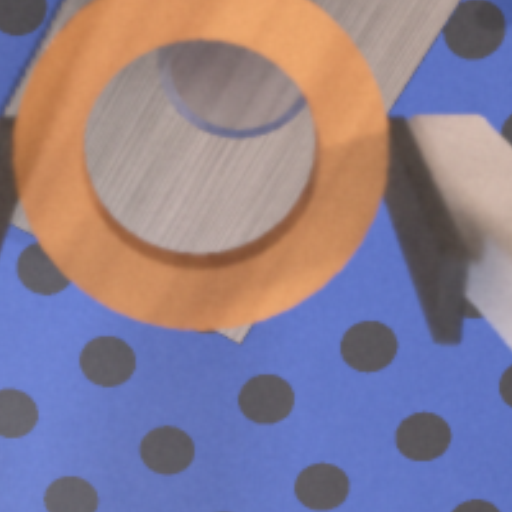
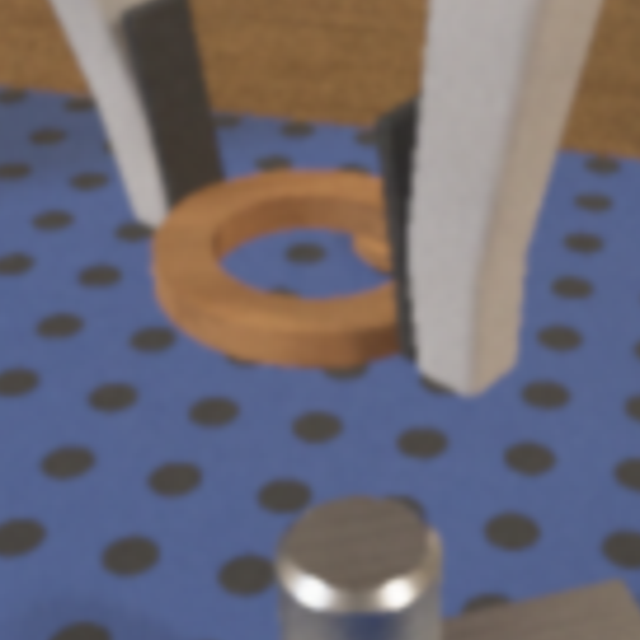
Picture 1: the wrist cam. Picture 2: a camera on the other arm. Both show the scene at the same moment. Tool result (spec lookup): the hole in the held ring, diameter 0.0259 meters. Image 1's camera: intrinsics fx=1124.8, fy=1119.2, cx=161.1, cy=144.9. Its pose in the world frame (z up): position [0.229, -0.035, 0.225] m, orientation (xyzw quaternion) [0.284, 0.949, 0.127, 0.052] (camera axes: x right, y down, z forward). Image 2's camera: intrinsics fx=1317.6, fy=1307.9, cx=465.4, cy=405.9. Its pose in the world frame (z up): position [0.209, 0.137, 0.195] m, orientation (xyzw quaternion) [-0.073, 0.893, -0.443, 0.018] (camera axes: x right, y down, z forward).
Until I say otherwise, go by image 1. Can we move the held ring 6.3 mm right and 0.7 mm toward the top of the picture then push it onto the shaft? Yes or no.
Yes. It's already straight, so go ahead.
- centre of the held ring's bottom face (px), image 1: (199, 145)
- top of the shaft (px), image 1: (240, 62)
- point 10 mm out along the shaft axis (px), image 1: (243, 76)
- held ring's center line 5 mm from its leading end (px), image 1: (201, 156)
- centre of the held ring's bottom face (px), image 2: (314, 278)
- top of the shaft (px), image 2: (358, 541)
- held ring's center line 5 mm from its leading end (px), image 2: (314, 245)
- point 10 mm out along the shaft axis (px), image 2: (357, 491)
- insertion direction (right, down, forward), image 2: [-0.03, 0.79, 0.61]
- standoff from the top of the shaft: 43.4 mm
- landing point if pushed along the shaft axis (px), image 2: (325, 524)
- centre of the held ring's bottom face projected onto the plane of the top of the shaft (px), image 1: (197, 66)
